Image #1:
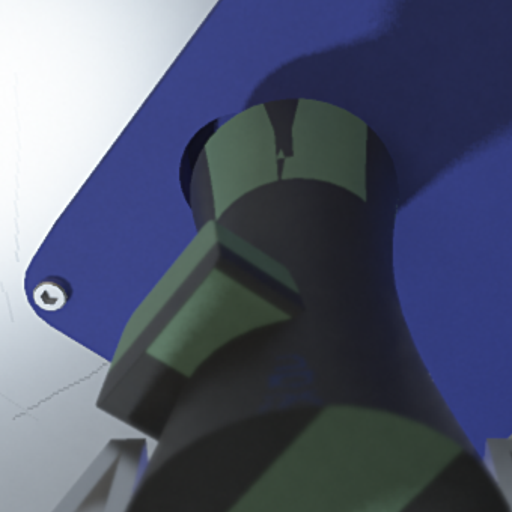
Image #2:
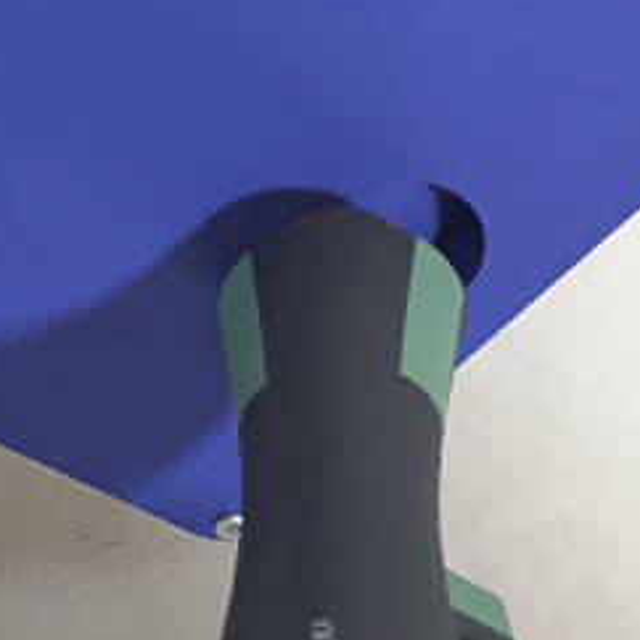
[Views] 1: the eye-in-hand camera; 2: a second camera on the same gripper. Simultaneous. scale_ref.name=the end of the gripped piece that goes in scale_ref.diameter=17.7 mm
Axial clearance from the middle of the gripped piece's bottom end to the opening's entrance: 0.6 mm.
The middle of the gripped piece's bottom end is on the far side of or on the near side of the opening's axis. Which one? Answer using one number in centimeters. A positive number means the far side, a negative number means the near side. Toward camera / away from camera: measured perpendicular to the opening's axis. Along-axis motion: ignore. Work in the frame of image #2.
0.06
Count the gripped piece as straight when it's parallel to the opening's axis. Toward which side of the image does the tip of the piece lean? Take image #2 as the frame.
Right
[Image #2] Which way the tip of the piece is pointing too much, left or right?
It points too much to the right.
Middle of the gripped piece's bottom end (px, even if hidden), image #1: x=293, y=170
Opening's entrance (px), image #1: x=248, y=177
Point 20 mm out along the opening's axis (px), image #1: x=236, y=243
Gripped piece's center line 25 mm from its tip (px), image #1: x=298, y=256
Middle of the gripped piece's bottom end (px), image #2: x=341, y=266
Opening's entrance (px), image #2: x=398, y=253
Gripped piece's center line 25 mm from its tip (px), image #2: x=340, y=423
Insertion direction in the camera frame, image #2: [0.00, -0.82, 0.58]
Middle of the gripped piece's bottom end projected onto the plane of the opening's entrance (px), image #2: x=341, y=263
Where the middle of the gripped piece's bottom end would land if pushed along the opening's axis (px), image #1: x=293, y=168
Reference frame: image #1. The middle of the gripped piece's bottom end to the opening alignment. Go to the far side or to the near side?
Far side
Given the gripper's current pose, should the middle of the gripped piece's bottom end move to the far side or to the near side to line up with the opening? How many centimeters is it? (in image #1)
0.22 cm to the far side
